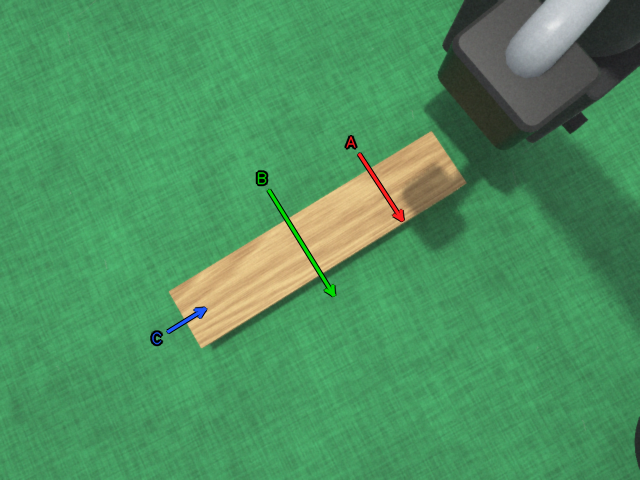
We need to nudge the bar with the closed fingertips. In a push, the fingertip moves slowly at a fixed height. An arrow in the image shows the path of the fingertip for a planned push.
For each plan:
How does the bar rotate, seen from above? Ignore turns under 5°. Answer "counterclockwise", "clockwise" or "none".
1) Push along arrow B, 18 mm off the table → counterclockwise
